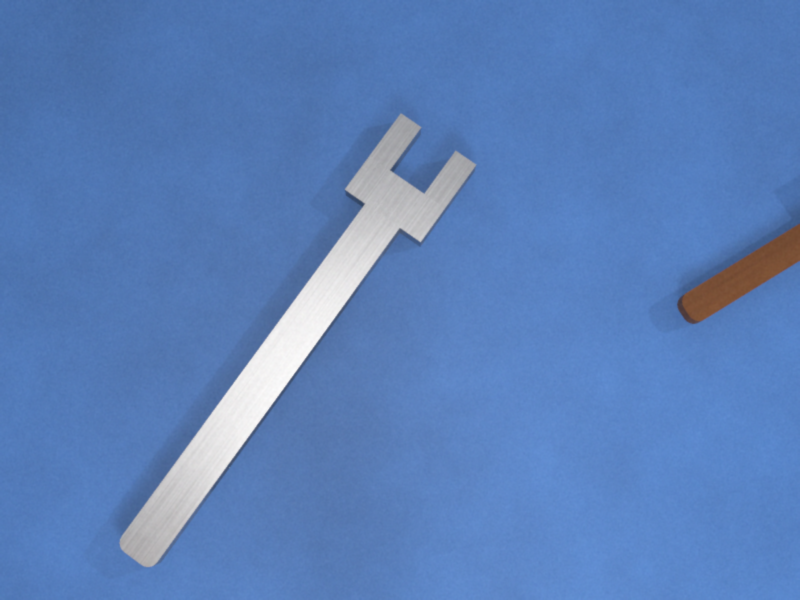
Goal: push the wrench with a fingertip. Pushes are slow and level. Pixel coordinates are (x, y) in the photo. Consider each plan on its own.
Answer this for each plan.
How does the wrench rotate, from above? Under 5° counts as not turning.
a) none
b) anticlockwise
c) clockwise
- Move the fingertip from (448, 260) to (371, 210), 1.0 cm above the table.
b
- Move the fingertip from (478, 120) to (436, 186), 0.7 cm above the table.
a
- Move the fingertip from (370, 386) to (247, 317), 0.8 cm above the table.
c
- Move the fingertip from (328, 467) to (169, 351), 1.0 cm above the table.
c
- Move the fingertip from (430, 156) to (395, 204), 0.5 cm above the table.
a
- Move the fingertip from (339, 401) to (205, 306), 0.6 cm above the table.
c
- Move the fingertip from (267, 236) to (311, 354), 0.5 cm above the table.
a
